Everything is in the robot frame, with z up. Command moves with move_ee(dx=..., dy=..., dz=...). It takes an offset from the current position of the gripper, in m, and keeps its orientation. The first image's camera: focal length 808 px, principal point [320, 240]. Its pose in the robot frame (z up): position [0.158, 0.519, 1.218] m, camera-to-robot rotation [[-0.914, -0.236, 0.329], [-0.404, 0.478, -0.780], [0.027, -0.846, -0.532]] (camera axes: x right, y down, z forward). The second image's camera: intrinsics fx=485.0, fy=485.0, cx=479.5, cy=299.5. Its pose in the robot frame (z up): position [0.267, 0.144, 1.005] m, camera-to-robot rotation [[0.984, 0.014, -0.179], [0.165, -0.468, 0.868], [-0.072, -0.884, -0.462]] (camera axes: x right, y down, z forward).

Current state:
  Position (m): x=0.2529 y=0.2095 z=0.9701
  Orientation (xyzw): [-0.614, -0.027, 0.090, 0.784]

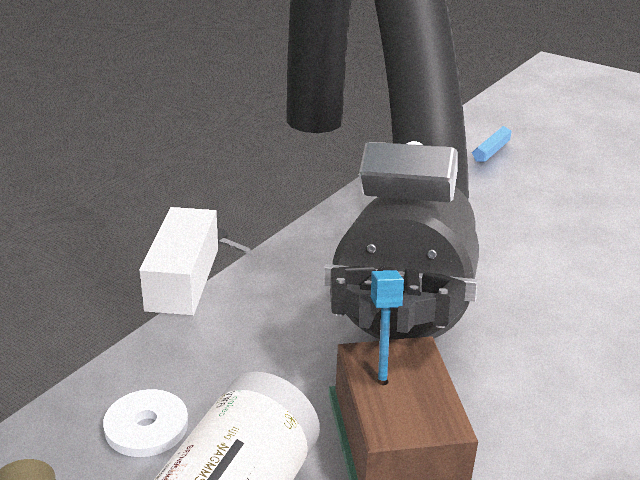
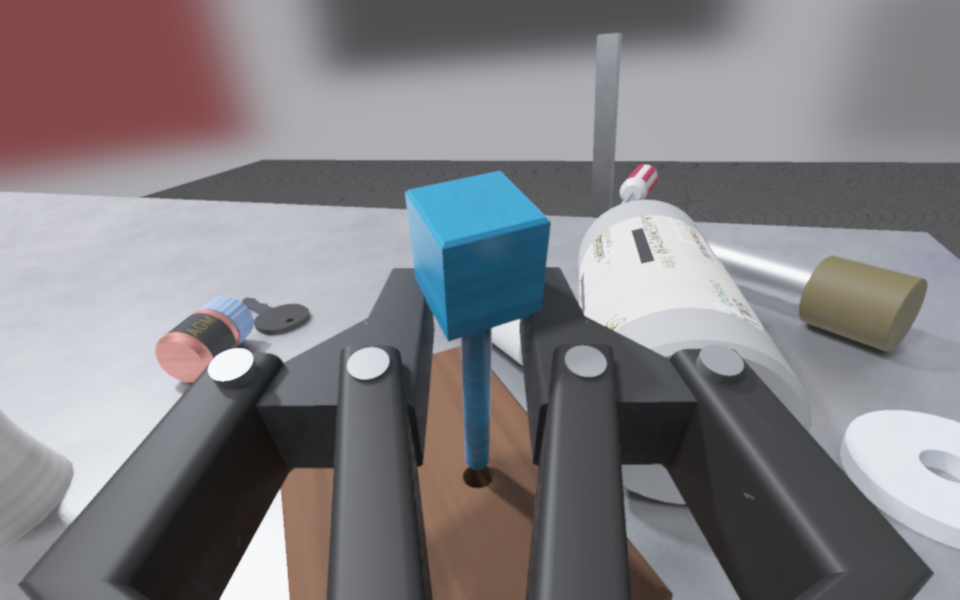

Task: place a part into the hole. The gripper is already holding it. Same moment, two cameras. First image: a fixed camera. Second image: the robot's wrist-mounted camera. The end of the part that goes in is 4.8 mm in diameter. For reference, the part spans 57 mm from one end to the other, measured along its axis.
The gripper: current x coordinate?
0.2529 m
